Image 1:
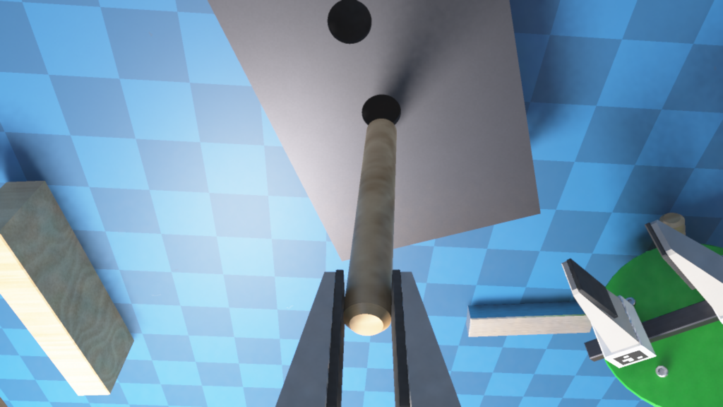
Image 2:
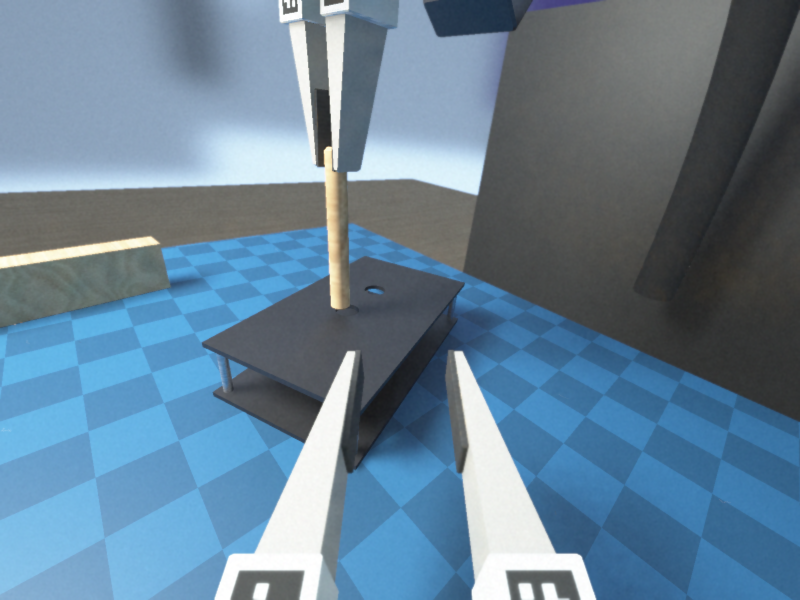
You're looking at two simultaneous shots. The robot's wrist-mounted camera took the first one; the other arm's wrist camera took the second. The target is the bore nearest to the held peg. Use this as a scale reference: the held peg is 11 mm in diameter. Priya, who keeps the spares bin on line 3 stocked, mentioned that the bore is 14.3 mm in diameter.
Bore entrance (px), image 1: (381, 112)
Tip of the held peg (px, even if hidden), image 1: (381, 129)
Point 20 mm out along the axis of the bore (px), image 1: (382, 141)
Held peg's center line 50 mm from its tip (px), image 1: (374, 218)
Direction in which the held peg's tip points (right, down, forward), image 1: [0.06, -0.61, 0.79]
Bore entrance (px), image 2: (347, 310)
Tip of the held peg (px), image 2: (340, 307)
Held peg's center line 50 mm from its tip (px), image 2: (338, 223)
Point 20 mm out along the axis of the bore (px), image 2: (347, 280)
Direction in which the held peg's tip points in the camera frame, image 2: [-0.05, 0.90, 0.43]
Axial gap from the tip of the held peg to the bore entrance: 4 mm
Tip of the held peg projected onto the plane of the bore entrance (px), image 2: (340, 312)
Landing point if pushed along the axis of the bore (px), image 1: (381, 124)
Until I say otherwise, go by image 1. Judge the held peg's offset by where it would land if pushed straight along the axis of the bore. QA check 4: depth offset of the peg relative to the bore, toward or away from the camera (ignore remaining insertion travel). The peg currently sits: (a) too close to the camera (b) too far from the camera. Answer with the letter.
b
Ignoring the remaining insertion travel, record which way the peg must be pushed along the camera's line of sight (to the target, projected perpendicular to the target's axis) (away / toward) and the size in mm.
Toward, 5 mm
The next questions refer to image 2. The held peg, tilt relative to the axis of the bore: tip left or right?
Right
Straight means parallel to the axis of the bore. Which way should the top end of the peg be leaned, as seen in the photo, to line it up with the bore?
Right
